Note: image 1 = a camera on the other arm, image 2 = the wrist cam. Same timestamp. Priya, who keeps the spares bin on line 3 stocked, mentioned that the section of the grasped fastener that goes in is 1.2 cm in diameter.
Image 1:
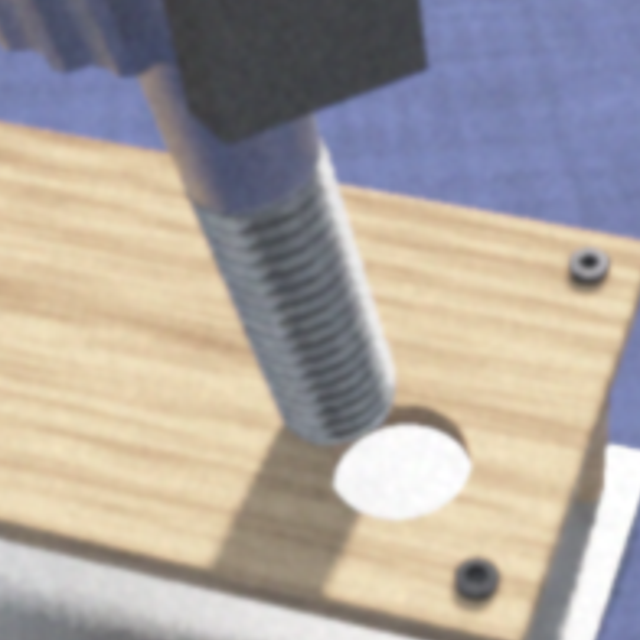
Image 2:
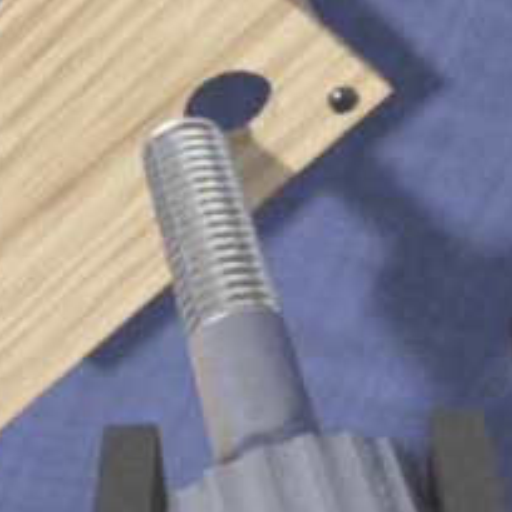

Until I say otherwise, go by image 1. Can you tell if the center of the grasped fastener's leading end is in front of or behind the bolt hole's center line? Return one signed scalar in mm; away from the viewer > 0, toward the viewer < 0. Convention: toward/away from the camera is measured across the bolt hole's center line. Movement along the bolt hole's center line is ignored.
6.1
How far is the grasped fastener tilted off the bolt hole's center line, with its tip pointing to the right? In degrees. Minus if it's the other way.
5
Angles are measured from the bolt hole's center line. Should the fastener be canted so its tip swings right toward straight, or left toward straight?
Left
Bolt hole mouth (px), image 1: (399, 459)
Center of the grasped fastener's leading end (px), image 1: (337, 397)
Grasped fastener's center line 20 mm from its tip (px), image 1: (288, 261)
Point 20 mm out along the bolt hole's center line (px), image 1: (378, 323)
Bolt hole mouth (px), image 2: (231, 110)
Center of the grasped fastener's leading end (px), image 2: (183, 146)
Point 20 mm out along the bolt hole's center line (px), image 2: (270, 205)
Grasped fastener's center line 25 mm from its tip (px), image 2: (224, 288)
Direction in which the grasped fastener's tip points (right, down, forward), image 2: [-0.27, -0.69, 0.67]
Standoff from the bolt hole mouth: 3.3 mm
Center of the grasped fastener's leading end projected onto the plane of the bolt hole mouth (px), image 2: (178, 132)
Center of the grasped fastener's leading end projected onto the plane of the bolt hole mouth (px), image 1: (341, 418)
